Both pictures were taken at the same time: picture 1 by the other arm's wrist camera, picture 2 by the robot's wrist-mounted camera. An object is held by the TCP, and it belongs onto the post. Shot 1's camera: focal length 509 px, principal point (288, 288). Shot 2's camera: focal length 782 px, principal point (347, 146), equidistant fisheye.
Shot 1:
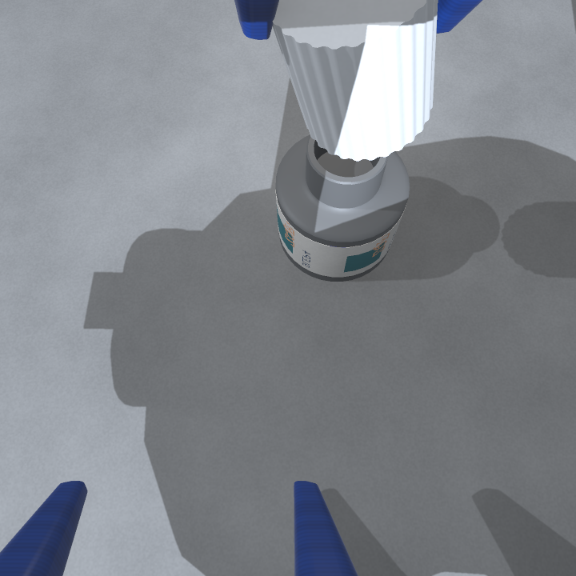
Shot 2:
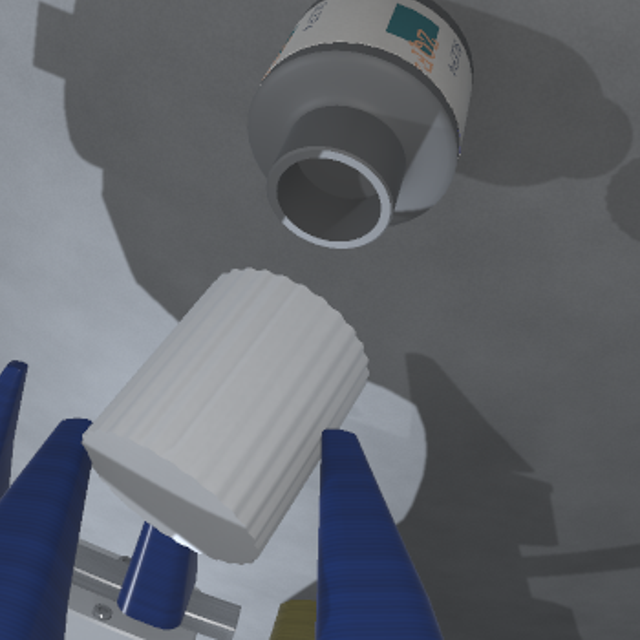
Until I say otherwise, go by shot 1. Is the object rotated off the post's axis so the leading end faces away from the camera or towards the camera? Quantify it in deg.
6.0 degrees away
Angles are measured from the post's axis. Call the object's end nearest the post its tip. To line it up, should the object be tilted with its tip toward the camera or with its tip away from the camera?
Tilt it 6.0° with its tip toward the camera.
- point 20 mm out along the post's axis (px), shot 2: (293, 290)
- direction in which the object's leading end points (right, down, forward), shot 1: [0.23, 0.30, 0.93]
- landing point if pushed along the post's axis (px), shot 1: (354, 170)
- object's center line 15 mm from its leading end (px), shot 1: (359, 52)
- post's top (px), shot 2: (328, 201)
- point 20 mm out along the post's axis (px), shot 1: (356, 91)
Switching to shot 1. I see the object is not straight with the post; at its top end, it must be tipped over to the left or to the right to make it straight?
It must be tipped to the right.
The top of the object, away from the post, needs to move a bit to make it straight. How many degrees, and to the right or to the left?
11.7° to the right
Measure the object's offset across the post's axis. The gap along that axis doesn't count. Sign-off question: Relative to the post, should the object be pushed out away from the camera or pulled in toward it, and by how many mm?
Out away from the camera, 6 mm
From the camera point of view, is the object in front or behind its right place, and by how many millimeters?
In front, 6 mm
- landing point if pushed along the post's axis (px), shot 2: (326, 232)
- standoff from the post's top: 0.023 m
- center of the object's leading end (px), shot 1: (366, 104)
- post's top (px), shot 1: (347, 148)
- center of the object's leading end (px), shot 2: (286, 338)
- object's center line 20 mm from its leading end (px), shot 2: (211, 440)
